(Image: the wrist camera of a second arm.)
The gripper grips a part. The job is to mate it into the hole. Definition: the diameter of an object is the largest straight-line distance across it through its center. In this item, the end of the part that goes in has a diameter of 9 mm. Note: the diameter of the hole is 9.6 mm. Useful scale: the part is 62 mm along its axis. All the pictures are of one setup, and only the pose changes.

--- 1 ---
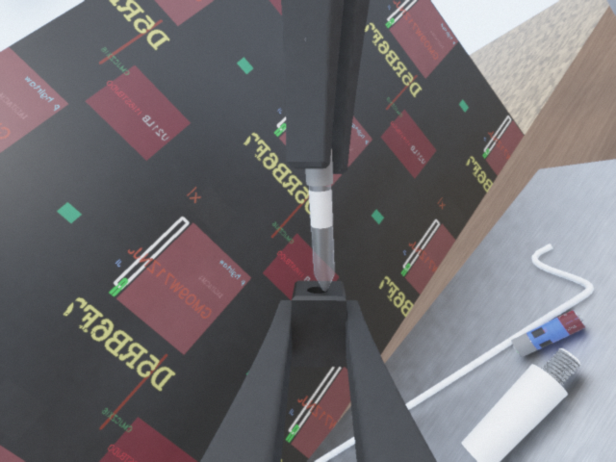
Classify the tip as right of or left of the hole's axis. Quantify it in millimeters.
3 mm right

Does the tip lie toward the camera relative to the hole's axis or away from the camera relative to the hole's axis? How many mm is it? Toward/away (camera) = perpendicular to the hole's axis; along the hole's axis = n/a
2 mm toward

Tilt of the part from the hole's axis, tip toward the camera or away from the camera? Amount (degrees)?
9° away
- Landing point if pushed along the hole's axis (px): [325, 291]
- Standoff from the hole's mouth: 1 mm

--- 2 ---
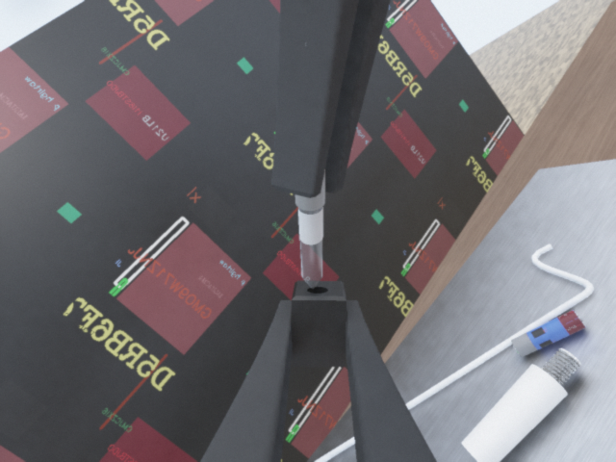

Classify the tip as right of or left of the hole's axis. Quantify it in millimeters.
2 mm left

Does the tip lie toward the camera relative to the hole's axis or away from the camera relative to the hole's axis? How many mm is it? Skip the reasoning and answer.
1 mm toward

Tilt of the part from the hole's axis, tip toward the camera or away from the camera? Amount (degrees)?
32° away
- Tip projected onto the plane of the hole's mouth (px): [312, 290]
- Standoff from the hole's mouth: 2 mm

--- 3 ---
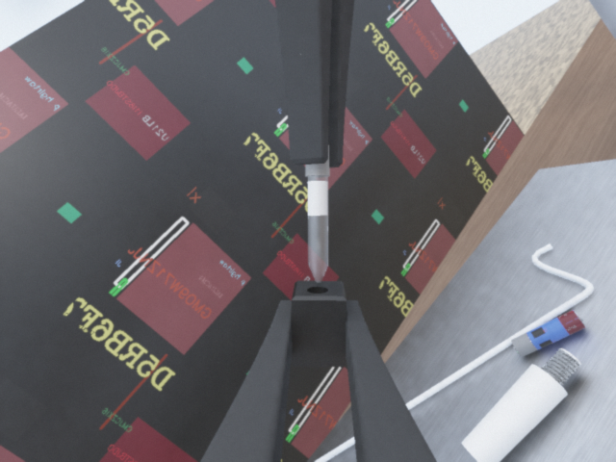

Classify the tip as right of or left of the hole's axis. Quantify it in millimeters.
1 mm right

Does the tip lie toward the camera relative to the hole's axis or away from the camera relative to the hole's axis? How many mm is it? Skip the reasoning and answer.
4 mm away

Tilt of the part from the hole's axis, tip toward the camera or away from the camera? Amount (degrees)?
9° toward
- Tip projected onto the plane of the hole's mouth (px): [318, 286]
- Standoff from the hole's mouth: 2 mm

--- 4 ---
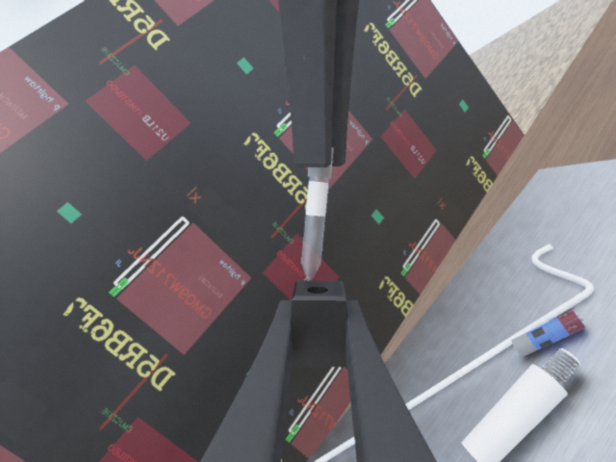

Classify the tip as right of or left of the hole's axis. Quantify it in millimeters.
4 mm left

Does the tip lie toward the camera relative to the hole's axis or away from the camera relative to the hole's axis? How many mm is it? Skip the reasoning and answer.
10 mm away

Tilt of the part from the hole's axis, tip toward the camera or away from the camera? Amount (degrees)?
7° toward
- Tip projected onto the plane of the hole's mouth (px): [309, 283]
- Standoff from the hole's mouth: 2 mm

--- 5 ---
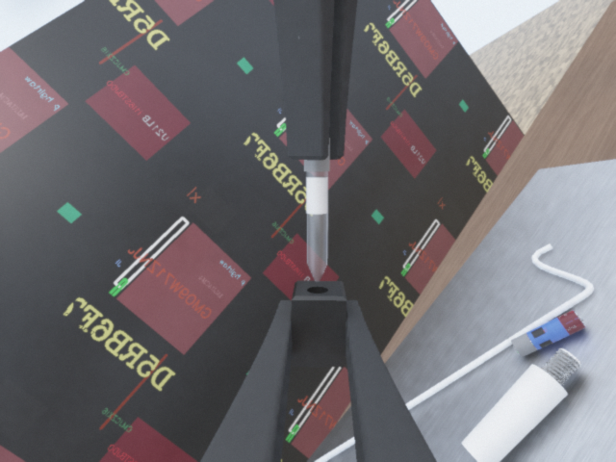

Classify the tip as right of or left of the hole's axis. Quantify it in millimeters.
0 mm

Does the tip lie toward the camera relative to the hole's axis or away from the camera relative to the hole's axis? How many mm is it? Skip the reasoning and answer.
0 mm

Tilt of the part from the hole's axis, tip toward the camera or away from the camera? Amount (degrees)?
0°
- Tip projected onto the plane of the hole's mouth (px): [317, 290]
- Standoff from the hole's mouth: 4 mm

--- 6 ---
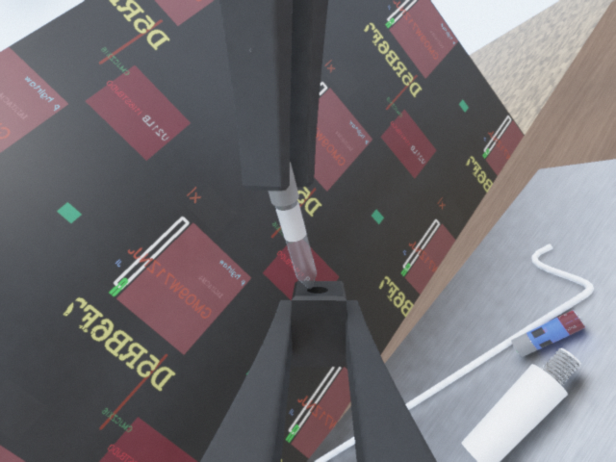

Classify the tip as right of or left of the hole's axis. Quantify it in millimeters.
3 mm left

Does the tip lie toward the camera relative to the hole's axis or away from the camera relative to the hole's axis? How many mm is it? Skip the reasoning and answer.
2 mm away

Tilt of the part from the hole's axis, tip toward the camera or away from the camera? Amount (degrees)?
26° away
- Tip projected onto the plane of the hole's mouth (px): [310, 288]
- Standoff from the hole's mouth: 1 mm

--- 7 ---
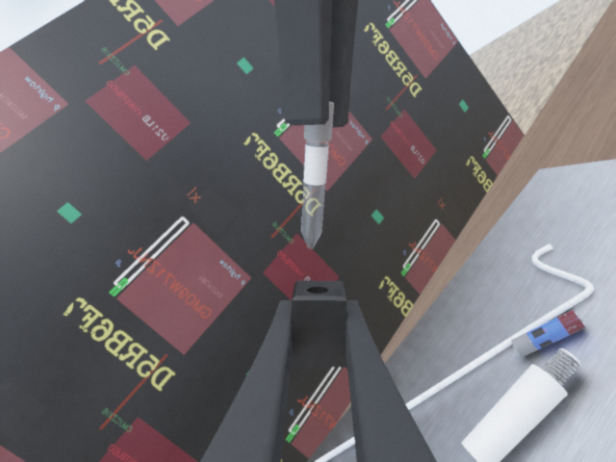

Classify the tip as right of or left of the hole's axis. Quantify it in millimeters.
3 mm left

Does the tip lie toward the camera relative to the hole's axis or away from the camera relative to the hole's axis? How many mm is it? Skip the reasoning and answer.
2 mm away

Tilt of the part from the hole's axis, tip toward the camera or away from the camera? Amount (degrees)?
14° away
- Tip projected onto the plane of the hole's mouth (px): [310, 288]
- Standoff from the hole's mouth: 19 mm
